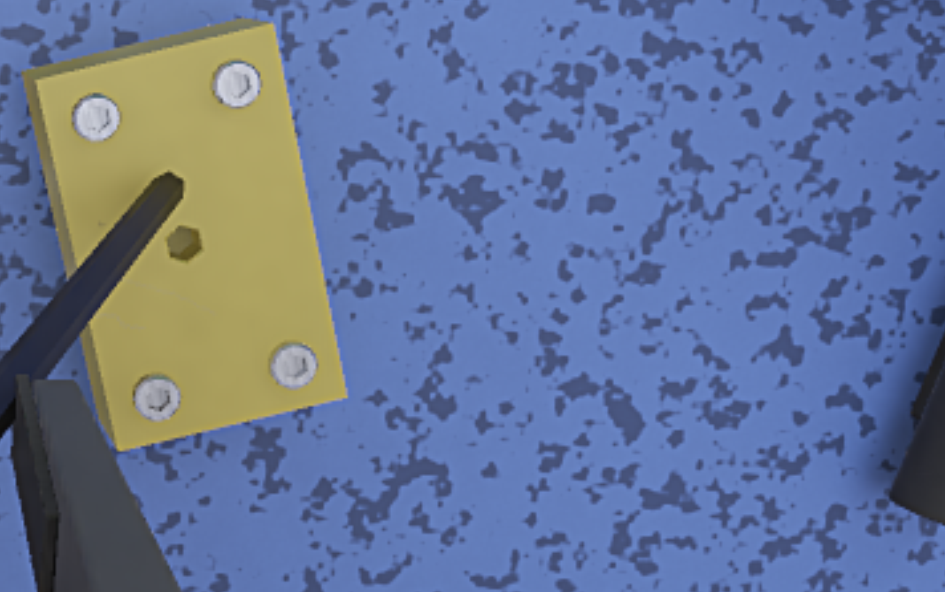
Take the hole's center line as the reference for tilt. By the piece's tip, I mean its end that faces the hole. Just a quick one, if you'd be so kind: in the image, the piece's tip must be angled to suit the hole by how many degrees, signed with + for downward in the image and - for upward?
+8°
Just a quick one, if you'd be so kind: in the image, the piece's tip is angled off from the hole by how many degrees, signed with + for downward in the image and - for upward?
-8°
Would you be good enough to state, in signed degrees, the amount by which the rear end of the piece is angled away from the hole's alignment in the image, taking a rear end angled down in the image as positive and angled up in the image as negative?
+8°
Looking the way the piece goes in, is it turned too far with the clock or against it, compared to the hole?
With it
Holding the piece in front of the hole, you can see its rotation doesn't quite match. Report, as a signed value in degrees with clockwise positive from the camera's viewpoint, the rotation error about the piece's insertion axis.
+13 degrees
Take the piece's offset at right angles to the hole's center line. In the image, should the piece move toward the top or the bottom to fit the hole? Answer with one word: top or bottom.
bottom
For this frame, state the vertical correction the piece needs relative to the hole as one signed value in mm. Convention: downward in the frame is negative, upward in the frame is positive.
-6.6 mm
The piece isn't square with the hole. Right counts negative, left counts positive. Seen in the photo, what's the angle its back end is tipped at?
25°
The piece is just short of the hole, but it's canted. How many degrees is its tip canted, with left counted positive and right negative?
-25°
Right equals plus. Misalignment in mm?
-2.1 mm
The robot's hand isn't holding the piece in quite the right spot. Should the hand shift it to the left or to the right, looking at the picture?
It should shift it to the right.
